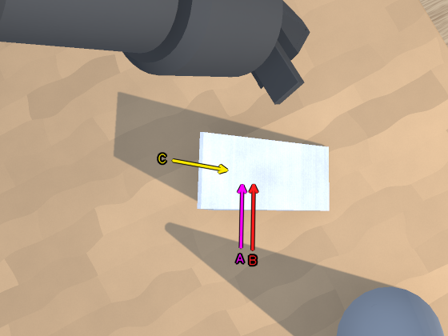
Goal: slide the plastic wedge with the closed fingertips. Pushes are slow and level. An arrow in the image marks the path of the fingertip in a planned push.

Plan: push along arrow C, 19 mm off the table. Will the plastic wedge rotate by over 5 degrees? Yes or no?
No

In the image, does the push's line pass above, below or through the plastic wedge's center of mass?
Through it

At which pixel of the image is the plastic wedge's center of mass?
(253, 176)

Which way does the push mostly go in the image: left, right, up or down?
right

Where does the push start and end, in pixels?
From (173, 160) to (226, 170)
